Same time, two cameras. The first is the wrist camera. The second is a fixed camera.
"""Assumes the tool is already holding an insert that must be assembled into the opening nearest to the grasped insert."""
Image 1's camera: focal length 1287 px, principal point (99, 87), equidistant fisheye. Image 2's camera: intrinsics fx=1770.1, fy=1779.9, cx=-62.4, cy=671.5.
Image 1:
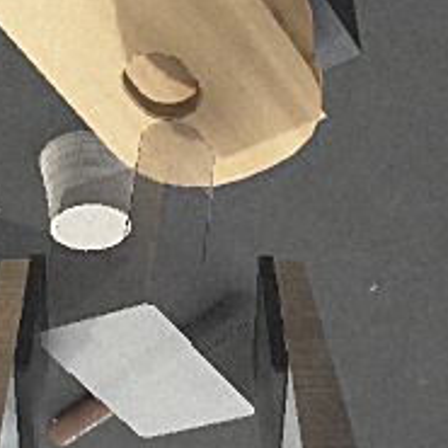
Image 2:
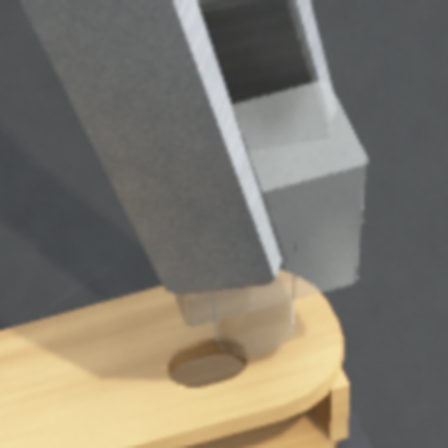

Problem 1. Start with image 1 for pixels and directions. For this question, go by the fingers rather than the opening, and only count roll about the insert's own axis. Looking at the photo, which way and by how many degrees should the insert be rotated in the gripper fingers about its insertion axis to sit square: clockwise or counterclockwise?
clockwise, 32°
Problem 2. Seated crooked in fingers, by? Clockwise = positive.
-32°
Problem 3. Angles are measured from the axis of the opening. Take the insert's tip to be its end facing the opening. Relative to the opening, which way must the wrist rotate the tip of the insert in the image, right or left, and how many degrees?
Left, 5 degrees
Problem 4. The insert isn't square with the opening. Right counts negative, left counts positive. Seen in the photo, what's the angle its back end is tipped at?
5°
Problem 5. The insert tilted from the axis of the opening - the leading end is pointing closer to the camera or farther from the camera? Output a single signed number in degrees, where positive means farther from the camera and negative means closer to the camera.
-3
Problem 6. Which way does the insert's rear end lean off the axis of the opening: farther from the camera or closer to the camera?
Farther
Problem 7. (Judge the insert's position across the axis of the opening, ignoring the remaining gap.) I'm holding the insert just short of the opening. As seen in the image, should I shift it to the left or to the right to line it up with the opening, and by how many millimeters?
To the left, 3 mm
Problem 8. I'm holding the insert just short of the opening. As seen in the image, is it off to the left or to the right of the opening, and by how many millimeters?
To the right, 3 mm
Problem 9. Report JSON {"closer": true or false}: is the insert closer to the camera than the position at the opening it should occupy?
{"closer": false}
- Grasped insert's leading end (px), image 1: (178, 148)
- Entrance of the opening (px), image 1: (161, 87)
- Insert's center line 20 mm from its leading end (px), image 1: (163, 254)
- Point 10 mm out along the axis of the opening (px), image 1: (159, 133)
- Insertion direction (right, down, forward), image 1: [0.06, -0.66, 0.75]
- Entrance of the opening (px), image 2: (207, 362)
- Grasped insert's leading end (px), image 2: (253, 332)
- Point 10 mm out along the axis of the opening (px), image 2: (204, 317)
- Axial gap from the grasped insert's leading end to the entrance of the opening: 5 mm
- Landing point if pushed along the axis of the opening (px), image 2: (254, 356)
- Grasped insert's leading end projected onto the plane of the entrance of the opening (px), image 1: (178, 123)
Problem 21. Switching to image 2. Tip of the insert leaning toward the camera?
No
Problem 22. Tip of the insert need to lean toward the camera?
Yes
